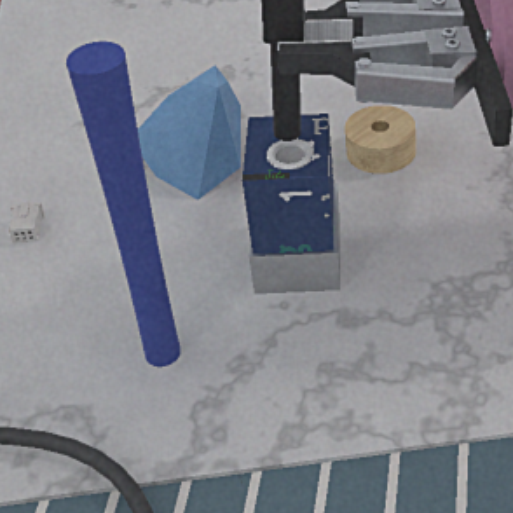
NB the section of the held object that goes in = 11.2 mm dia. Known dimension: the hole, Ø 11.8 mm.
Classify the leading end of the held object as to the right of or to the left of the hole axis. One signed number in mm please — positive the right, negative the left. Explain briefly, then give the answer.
Tip at (287, 132), hole at (290, 152)
Gap along the axis ≈ 5.4 mm
Pushed straight in, it lands at (288, 142)
Its miss has a component of 0.5 px to the left
Scale that way ≈ 2.48 px/mm
Offset = 0.5 / 2.48 = 0.2 mm
So: -0.2
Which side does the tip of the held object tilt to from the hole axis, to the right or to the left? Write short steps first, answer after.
Tip at (287, 132)
50 mm back along its center line: (284, 29)
If it were straight, that would be at (276, 28)
The difference has a component of 8.1 px to the right
At about 2.66 px/mm, that's 8.1 / 2.66 = 3.0 mm
Its tail end leans asin(3.0 / 50) = 3° that way, so its tip points to the left
So: left
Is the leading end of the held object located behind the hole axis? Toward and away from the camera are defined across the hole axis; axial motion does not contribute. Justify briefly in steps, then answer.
Tip at (287, 132), hole at (290, 152)
Gap along the axis ≈ 5.4 mm
Pushed straight in, it lands at (288, 142)
Its miss has a component of 9.7 px away from the viewer
Scale that way ≈ 1.54 px/mm
Offset = 9.7 / 1.54 = 6.3 mm
So: yes
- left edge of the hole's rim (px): (275, 154)
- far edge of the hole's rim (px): (289, 143)
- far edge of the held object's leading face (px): (286, 123)
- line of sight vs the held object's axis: 51°
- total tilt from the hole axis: 4°
